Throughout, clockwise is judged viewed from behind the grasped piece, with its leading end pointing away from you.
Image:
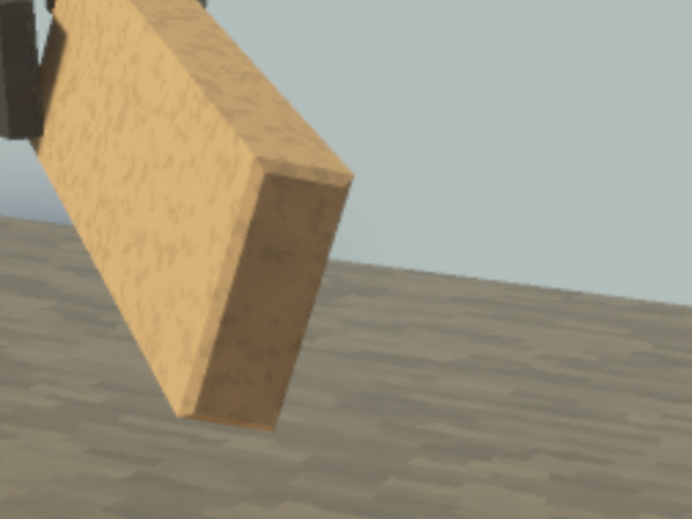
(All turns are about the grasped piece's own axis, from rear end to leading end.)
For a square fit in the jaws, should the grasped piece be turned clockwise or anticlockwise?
Clockwise
